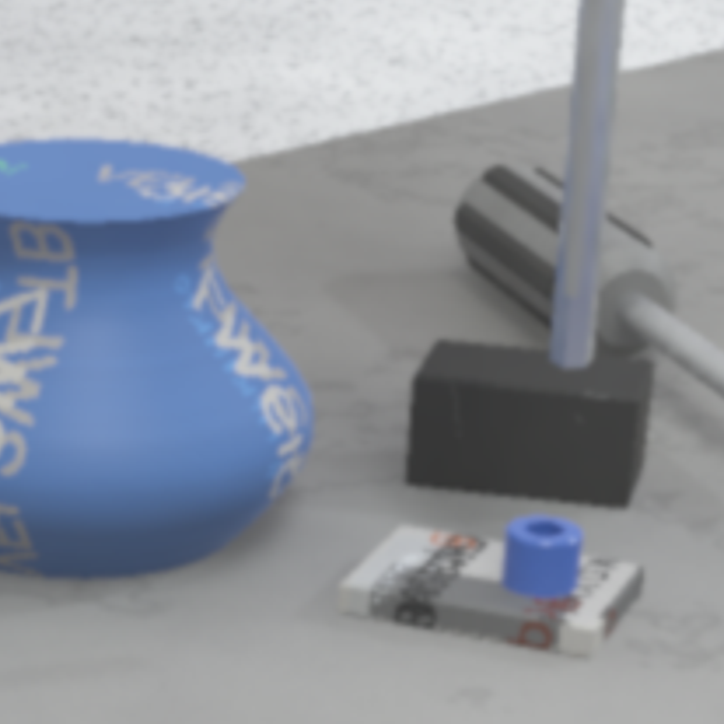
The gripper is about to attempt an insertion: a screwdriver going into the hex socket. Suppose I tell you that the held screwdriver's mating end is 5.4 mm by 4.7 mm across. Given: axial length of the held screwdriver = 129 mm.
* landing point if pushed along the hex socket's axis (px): [554, 535]

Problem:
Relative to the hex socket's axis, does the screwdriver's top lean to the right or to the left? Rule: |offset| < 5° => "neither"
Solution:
neither
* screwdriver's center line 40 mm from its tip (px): [597, 50]

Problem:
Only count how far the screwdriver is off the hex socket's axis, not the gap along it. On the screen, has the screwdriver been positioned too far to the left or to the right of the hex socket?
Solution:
It has been positioned too far to the right.

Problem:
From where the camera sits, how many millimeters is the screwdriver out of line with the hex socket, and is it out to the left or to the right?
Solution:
1.4 mm, to the right

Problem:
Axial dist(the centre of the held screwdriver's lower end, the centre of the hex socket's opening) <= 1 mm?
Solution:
no

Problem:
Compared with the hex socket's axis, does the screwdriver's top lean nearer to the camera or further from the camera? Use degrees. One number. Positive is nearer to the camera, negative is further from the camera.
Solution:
9.5

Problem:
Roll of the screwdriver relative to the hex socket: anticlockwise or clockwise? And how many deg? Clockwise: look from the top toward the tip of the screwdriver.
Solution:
Can't tell exactly from this view: probably between 22.0° clockwise and 16.0° anticlockwise. I'd look again from closer, or from another side.
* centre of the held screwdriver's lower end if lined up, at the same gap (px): [560, 355]
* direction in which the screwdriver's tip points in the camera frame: [0.03, 0.78, 0.62]
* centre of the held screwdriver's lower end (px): [571, 360]
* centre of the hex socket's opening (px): [544, 529]
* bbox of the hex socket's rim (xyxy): [522, 521, 565, 536]
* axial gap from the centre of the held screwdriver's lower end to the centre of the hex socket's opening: 23.2 mm
